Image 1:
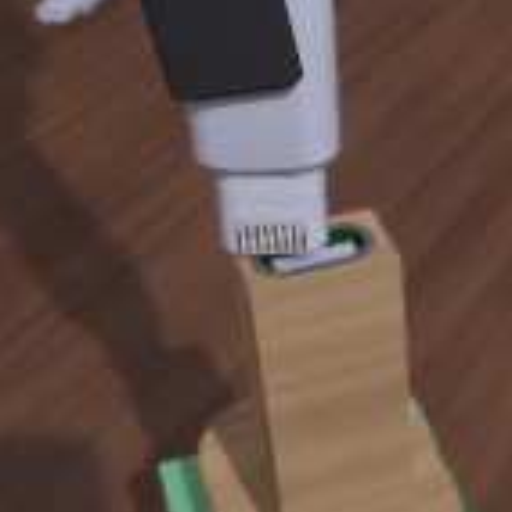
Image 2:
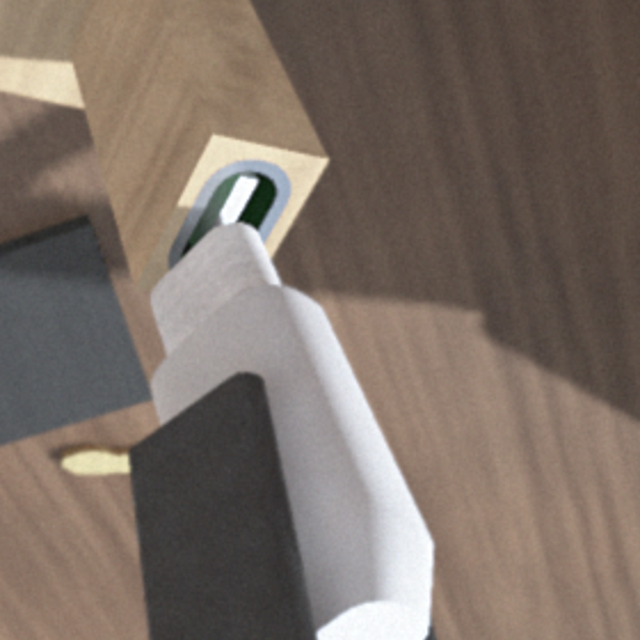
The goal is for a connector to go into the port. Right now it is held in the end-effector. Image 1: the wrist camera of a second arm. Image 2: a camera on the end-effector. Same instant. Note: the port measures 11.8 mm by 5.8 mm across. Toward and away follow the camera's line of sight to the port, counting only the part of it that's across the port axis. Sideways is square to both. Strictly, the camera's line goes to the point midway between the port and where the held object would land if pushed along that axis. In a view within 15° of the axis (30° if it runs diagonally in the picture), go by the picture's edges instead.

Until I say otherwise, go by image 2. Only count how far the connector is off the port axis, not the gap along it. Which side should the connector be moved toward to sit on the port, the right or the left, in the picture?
right
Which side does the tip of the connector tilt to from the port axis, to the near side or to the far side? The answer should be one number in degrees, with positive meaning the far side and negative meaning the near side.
1.5
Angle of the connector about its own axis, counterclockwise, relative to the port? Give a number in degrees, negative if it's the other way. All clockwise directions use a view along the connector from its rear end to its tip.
-19.6
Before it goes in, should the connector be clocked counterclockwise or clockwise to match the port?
counterclockwise
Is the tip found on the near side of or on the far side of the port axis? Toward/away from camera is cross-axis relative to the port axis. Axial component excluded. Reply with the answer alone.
Far side
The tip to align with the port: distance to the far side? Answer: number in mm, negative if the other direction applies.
-2.5
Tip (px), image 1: (275, 240)
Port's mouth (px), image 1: (313, 249)
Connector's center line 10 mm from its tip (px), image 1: (268, 162)
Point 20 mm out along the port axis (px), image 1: (296, 90)
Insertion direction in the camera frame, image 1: [0.01, 0.84, 0.54]
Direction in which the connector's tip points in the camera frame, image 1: [-0.02, 0.85, 0.53]
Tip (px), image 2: (204, 270)
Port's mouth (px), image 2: (227, 226)
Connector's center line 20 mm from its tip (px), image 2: (260, 419)
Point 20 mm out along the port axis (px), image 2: (285, 376)
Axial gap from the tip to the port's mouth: 1.7 mm
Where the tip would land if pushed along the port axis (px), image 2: (200, 259)
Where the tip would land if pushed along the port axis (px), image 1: (276, 252)
